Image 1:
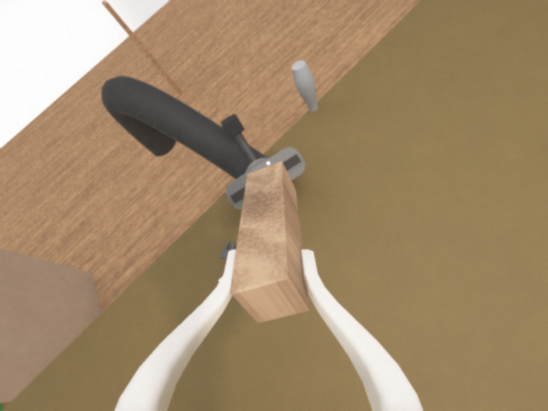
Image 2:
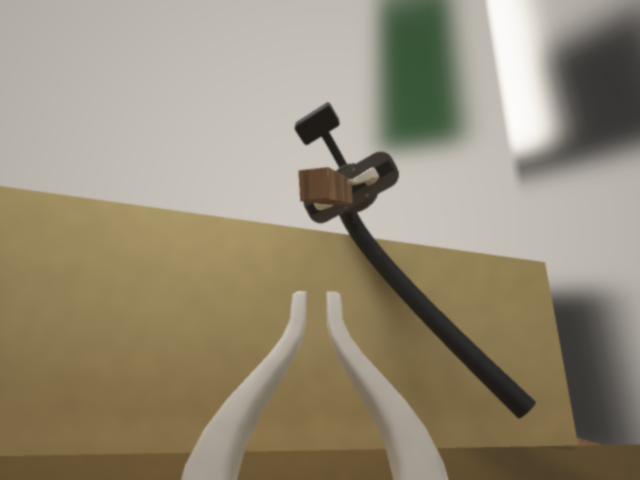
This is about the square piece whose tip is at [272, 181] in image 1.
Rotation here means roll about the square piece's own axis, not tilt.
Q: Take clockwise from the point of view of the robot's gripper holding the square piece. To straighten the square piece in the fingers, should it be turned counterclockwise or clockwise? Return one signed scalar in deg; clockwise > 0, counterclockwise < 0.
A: 24

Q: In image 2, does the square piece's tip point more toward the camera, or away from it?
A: toward

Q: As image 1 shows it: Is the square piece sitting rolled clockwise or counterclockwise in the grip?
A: counterclockwise
